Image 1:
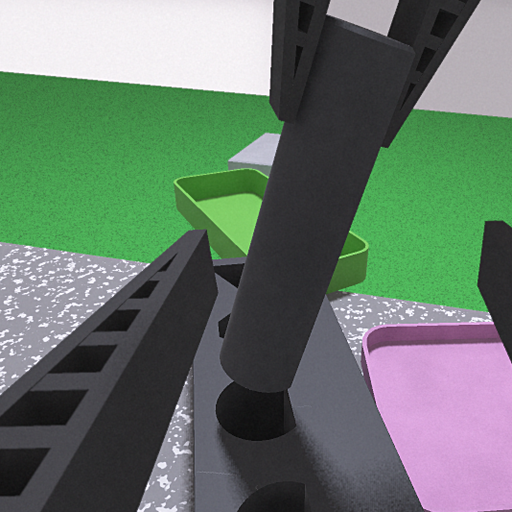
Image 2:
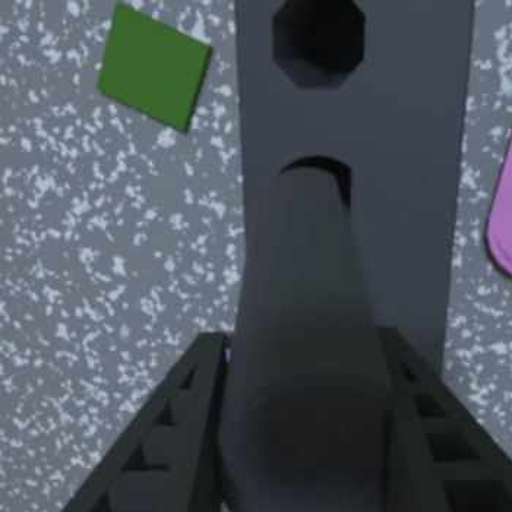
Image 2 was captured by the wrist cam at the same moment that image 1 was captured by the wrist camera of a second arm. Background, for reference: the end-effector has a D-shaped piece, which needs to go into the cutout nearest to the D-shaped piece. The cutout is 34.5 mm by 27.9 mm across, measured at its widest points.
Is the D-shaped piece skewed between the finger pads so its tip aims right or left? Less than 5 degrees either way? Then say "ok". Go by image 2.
ok

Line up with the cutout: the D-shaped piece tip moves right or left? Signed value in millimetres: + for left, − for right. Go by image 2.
0.1

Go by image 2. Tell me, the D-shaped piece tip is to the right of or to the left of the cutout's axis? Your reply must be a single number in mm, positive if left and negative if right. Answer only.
-0.1

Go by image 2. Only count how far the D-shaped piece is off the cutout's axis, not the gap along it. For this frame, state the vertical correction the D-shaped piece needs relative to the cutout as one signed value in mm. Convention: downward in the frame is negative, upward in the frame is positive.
-1.5 mm

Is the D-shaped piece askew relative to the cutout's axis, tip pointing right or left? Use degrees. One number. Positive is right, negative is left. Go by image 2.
-15

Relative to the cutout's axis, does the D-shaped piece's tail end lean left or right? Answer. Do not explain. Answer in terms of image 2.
Right

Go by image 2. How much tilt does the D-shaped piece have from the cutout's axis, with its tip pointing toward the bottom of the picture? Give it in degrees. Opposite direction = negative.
-3

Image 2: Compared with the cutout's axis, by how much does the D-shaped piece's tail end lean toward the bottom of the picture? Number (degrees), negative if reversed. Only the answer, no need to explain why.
3

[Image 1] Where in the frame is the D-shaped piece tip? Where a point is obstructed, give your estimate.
(261, 363)

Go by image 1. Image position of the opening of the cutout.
(262, 403)

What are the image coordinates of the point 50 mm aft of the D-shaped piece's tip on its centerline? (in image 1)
(299, 247)

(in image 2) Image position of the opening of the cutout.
(317, 211)

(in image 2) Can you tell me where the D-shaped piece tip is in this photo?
(304, 219)

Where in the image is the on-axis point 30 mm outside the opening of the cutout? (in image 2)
(294, 234)

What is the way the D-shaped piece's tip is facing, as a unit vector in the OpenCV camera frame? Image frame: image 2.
[-0.01, -0.47, 0.88]

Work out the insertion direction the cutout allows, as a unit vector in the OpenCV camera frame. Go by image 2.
[0.25, -0.40, 0.88]

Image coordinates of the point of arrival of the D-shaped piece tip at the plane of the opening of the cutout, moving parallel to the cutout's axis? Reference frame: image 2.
(318, 206)

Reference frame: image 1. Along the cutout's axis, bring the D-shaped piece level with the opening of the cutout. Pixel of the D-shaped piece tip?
(262, 400)
